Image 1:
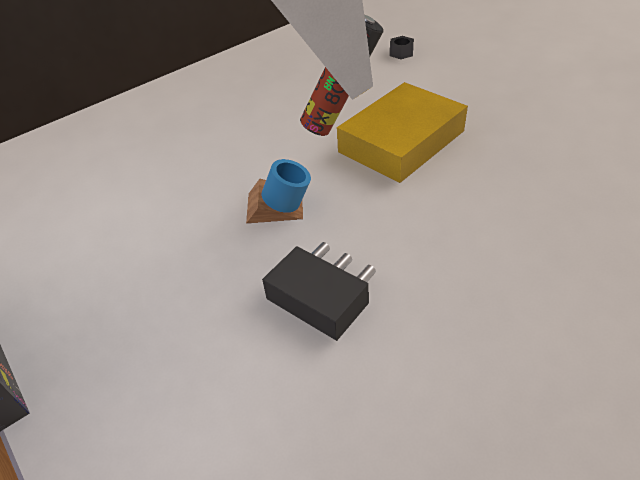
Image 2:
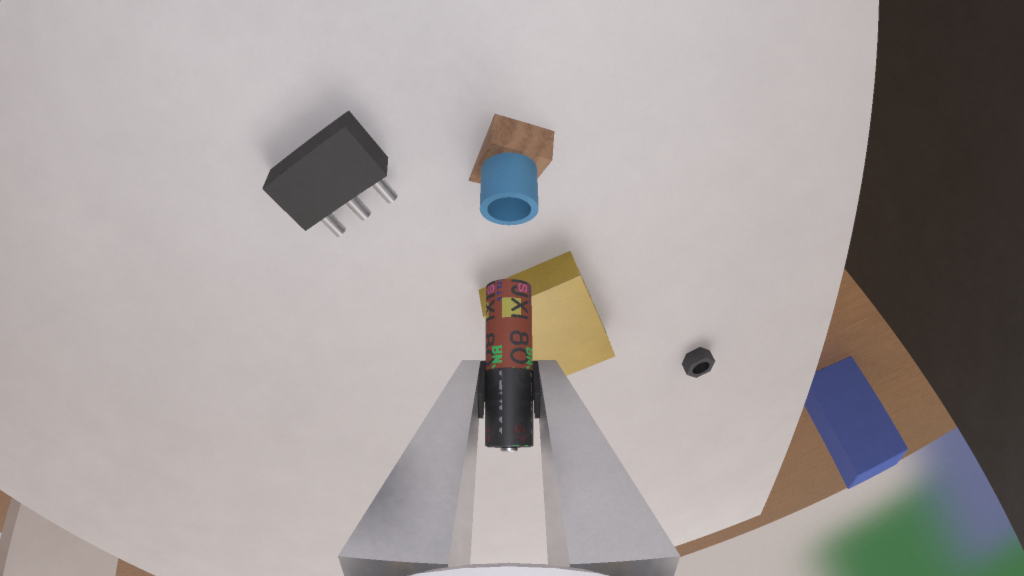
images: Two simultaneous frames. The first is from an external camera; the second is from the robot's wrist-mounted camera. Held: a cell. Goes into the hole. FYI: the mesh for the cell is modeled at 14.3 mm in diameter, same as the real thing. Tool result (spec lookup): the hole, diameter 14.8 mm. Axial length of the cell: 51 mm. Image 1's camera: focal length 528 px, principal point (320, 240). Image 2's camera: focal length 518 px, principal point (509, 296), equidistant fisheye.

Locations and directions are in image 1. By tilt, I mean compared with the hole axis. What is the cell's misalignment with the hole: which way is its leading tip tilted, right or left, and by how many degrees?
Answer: Left, 4 degrees
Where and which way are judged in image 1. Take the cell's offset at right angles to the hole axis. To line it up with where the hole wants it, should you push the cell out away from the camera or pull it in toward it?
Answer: Pull in
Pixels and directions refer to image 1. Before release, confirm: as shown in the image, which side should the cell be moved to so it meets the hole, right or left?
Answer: Left
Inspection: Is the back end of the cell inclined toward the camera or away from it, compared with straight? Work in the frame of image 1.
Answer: The back end is inclined 3° away from the camera.
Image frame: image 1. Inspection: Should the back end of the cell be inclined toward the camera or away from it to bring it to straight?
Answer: The back end should be inclined 3° toward the camera.
